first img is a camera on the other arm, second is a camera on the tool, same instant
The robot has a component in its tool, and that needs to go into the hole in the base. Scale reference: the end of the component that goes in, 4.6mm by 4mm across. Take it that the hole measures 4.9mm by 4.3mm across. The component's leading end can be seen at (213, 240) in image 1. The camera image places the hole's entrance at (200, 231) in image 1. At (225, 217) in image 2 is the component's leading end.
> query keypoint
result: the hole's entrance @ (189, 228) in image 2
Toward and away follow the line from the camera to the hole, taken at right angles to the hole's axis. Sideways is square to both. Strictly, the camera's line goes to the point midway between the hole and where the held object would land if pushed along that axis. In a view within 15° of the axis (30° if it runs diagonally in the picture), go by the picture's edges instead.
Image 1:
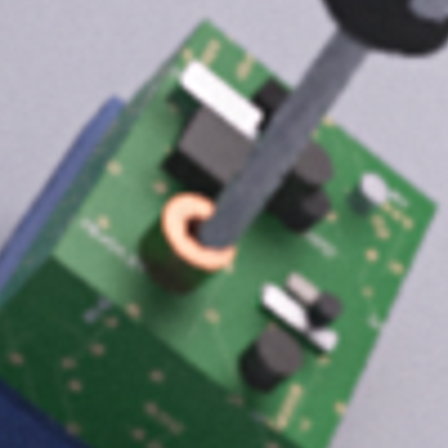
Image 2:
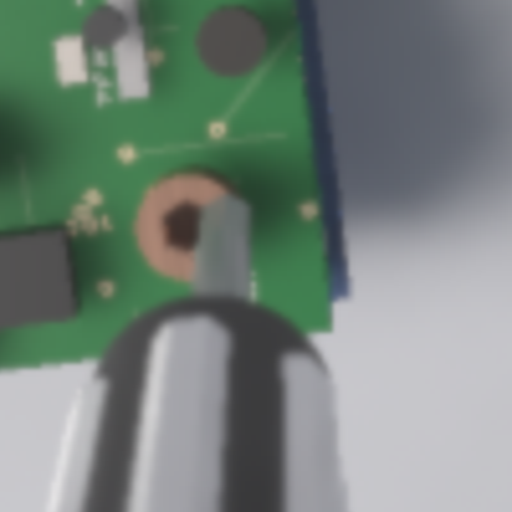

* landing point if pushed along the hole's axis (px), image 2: (227, 210)
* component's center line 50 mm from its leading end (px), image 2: (209, 454)
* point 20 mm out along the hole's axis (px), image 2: (175, 273)
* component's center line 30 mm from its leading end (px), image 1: (329, 74)
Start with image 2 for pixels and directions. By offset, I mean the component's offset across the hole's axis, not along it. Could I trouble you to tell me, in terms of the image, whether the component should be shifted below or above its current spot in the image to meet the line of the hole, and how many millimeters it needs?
Below, 1.6 mm
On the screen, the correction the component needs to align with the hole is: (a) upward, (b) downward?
(b) downward
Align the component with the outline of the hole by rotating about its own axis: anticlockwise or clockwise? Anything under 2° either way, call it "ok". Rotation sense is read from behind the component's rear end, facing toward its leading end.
anticlockwise
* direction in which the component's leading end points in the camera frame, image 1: [-0.46, 0.63, 0.62]
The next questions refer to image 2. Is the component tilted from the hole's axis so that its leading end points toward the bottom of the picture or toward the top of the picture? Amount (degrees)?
up, 8°
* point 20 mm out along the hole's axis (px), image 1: (293, 139)
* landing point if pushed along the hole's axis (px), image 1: (198, 256)
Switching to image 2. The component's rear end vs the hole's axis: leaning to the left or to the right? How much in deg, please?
right, 1°
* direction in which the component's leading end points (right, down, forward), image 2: [0.00, -0.38, 0.93]
